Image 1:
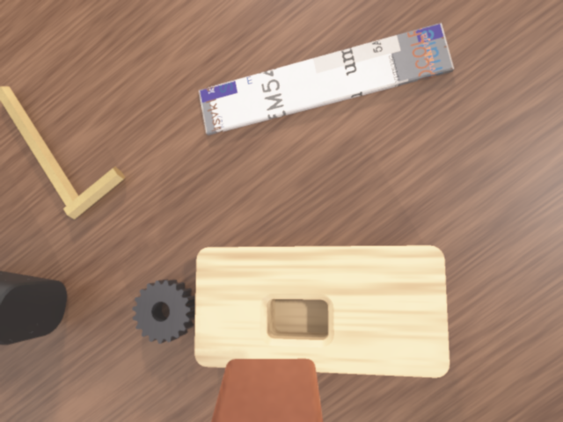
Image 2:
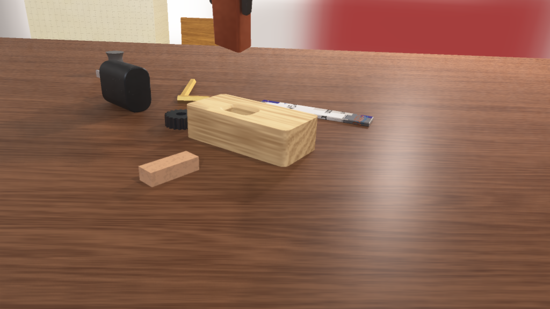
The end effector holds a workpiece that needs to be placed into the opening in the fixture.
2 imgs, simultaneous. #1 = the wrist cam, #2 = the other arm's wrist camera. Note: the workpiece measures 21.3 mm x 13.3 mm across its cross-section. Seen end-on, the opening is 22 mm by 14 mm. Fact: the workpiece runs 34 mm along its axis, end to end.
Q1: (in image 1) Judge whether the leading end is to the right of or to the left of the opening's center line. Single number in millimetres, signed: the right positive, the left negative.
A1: 0.5
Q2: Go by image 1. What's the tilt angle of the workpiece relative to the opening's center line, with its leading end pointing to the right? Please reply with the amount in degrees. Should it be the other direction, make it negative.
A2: -10
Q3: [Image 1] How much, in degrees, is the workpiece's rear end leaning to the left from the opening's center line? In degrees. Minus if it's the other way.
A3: -10
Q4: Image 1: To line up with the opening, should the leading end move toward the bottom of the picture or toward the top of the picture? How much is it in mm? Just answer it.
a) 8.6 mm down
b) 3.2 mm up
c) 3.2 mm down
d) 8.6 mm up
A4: d
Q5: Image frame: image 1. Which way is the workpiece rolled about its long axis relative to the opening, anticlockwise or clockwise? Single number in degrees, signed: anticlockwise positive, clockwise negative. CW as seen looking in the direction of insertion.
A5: -1
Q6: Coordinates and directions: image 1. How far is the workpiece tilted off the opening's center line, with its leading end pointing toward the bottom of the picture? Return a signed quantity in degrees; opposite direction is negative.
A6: -15
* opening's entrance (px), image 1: (296, 320)
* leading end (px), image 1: (271, 383)
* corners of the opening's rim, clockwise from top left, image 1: (265, 299), (327, 300), (328, 341), (265, 339)
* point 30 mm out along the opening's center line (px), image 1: (280, 335)
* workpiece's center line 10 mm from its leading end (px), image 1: (269, 410)
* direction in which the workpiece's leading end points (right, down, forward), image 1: [0.01, -0.16, 0.99]
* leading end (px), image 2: (232, 44)
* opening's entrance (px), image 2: (239, 109)
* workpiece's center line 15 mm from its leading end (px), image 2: (231, 22)
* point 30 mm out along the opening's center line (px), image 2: (240, 66)
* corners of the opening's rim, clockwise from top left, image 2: (221, 108), (234, 104), (258, 110), (246, 114)
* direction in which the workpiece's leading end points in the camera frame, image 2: [-0.03, 0.75, 0.66]
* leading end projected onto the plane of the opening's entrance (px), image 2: (232, 112)
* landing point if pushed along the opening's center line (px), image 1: (297, 345)
